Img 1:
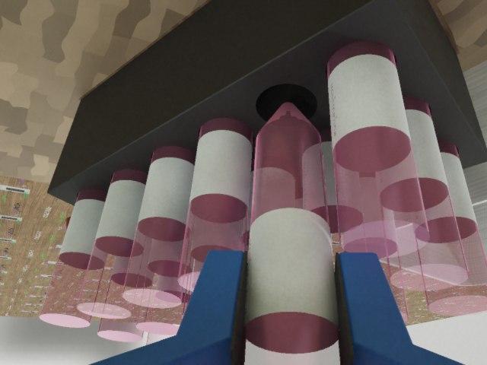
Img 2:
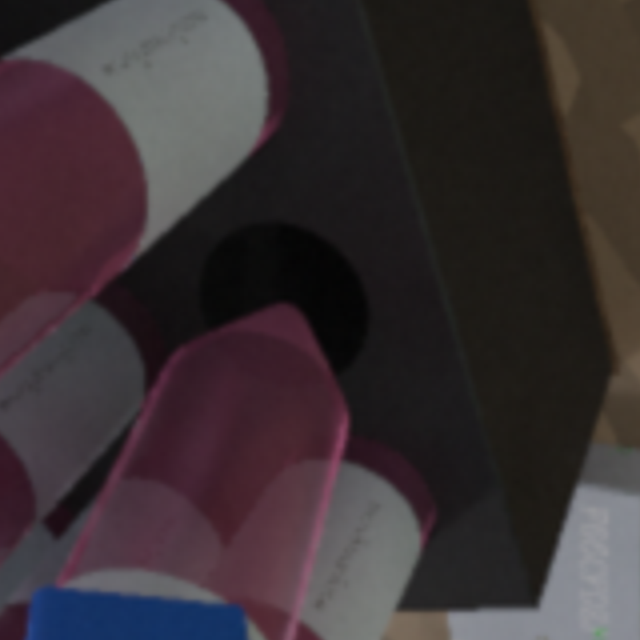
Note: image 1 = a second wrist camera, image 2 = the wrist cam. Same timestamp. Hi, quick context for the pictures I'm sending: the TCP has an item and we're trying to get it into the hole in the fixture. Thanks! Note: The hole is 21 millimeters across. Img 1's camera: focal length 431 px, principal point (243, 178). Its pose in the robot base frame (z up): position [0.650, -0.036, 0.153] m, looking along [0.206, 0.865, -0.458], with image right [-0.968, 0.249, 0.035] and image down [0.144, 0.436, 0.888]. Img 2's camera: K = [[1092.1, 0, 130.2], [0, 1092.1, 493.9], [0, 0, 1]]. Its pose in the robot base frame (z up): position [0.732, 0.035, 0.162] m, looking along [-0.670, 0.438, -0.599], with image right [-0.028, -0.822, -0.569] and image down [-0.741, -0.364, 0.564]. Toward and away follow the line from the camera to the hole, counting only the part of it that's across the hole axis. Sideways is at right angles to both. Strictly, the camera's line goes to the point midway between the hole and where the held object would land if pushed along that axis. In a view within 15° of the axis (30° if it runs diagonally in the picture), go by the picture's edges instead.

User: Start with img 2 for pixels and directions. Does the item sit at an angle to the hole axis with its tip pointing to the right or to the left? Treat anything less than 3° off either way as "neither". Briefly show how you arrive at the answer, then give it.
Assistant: Tip at (283, 323)
30 mm back along its center line: (222, 486)
If it were straight, that would be at (171, 464)
The difference has a component of 53.8 px to the right
At about 10.46 px/mm, that's 53.8 / 10.46 = 5.1 mm
Its back end leans asin(5.1 / 30) = 10° that way, so its tip points to the left
Answer: left
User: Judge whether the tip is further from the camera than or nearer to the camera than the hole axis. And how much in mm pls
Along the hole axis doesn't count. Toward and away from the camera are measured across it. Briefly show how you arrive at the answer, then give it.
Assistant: Img 2: tip at (283, 323), hole at (281, 308)
Img 1: tip at (287, 108), hole at (286, 106)
Let g be the gap along the axis, d the offset away from img 2's camera, and s the offset to the right in img 2
s ≈ 1.3 mm
In img 2 it looks 1.2 mm out along the axis: 0.56 g + 0.83 d - 0.01 s = 1.2
In img 1 it looks 0.5 mm across the axis (right is positive): 0.95 d + 0.33 s = 0.5
Solving: g = 2.1 mm, d = 0.1 mm
Answer: 0.1 mm further
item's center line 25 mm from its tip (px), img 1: (288, 159)
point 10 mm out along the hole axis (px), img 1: (286, 128)
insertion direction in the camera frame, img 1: [0.06, -0.83, 0.55]
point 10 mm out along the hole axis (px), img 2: (248, 348)
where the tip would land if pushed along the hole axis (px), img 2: (289, 315)
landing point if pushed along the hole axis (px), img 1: (287, 103)
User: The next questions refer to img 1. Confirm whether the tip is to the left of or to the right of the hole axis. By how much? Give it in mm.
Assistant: 0.5 mm right
